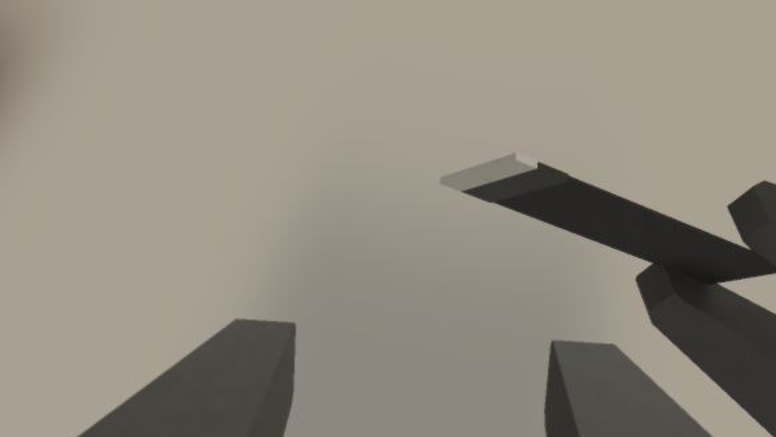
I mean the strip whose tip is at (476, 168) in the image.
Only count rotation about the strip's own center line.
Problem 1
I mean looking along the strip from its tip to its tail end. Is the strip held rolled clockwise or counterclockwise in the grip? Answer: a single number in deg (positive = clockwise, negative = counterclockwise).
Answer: +31
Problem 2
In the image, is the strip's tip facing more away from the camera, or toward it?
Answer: Toward
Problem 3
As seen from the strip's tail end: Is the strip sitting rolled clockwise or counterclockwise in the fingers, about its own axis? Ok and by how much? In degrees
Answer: 31 degrees counterclockwise
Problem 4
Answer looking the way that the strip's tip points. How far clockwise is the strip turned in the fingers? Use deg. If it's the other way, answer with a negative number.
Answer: -31
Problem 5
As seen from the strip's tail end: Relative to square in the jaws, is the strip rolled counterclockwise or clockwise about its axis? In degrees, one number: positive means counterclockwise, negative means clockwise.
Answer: +31
